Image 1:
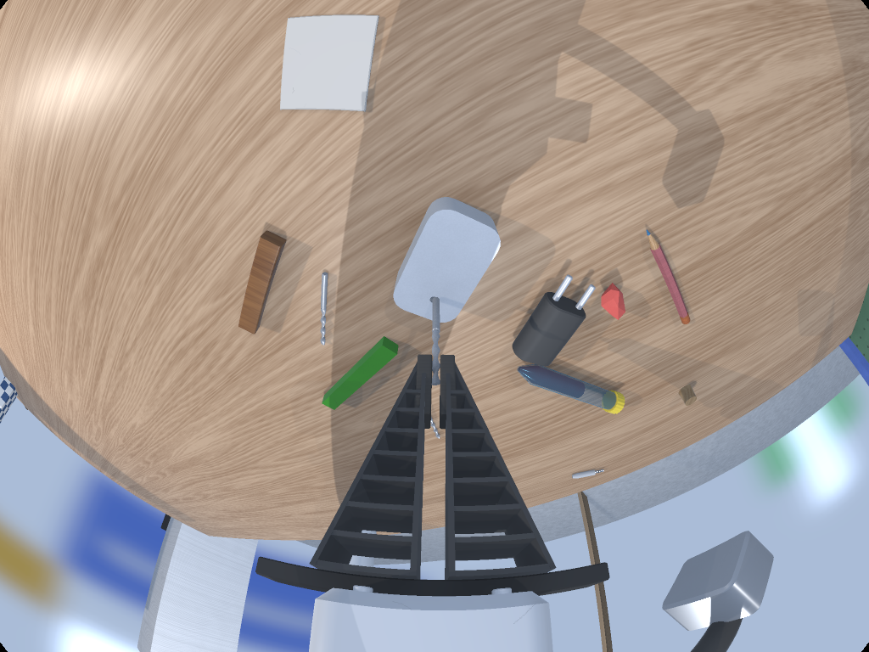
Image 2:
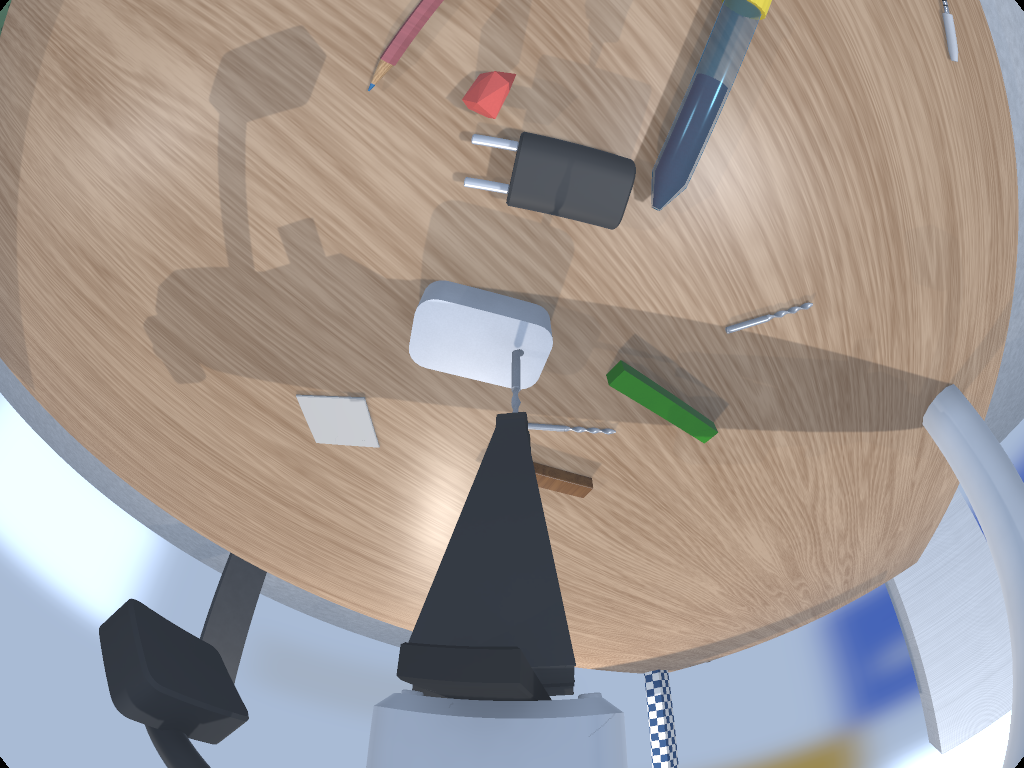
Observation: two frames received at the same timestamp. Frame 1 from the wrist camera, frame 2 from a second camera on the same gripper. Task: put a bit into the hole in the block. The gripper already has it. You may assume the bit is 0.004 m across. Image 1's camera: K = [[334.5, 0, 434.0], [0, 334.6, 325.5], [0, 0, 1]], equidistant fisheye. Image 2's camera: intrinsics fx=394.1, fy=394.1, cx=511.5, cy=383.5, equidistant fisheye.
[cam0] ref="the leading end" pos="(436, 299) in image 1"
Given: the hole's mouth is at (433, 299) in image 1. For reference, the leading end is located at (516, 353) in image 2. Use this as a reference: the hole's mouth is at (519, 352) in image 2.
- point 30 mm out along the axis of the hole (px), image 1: (432, 333)
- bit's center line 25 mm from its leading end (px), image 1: (436, 327)
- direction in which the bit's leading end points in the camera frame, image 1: [0.00, -0.64, 0.77]
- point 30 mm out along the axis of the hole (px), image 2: (519, 393)
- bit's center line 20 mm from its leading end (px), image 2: (516, 378)
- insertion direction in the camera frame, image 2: [0.01, -0.64, 0.77]
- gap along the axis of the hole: 1.8 mm
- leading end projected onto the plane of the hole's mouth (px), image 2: (516, 350)
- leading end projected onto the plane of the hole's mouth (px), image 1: (436, 297)
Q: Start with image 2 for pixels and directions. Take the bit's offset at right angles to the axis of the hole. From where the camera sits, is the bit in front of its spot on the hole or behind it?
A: in front
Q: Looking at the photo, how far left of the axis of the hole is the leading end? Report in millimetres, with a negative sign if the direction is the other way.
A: 1.7
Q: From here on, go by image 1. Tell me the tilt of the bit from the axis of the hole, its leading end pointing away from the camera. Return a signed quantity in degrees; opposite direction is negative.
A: -1
